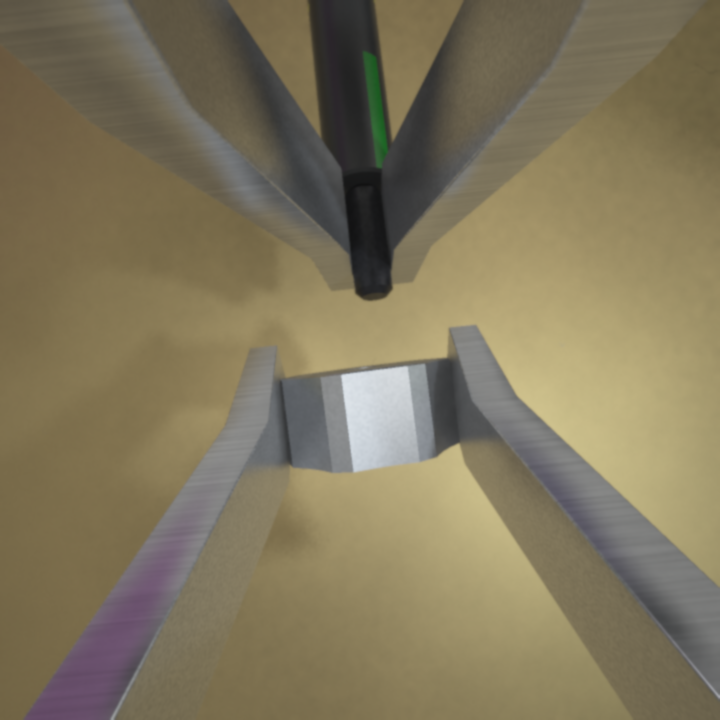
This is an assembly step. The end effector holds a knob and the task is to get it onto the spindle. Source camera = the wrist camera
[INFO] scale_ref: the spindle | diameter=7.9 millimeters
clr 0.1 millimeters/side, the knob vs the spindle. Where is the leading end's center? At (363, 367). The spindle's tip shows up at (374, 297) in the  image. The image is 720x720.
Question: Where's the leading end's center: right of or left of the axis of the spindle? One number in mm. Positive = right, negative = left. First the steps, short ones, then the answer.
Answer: Leading end at (363, 367), spindle at (374, 297)
Gap along the axis ≈ 14.3 mm
Pushed straight on, it lands at (356, 299)
Its miss has a component of 18.5 px left
Scale that way ≈ 4.88 px/mm
Offset = 18.5 / 4.88 = 3.8 mm
Answer: -3.8
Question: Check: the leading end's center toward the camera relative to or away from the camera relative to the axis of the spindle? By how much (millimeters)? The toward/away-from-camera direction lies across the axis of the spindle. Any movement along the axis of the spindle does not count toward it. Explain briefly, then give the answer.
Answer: Leading end at (363, 367), spindle at (374, 297)
Gap along the axis ≈ 14.3 mm
Pushed straight on, it lands at (356, 299)
Its miss has a component of 0.2 px away from the camera
Scale that way ≈ 1.39 px/mm
Offset = 0.2 / 1.39 = 0.1 mm
Answer: 0.1 mm away
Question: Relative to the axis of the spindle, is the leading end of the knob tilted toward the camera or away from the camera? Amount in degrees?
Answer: 9° toward
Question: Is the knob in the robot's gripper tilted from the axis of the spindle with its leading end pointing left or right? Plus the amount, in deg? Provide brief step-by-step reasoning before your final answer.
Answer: Leading end at (363, 367)
10 mm back along its center line: (370, 417)
If it were straight, that would be at (369, 417)
The difference has a component of 0.8 px right
At about 5.03 px/mm, that's 0.8 / 5.03 = 0.2 mm
Its rear end leans asin(0.2 / 10) = 1° that way, so its leading end points left
Answer: 1° left
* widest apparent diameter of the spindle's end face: 26 px
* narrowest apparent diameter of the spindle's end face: 7 px
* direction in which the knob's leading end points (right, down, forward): [-0.13, -0.99, -0.01]
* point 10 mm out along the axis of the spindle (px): (380, 344)
